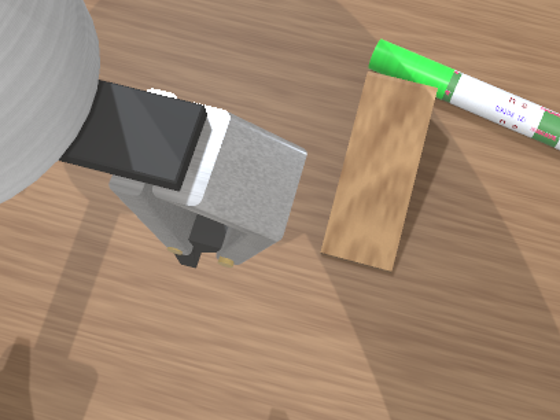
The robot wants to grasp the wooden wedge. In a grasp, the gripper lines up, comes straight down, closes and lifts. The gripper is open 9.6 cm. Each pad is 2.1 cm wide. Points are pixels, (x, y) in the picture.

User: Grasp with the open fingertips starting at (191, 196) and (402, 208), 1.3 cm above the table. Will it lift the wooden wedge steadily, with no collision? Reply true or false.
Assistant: false
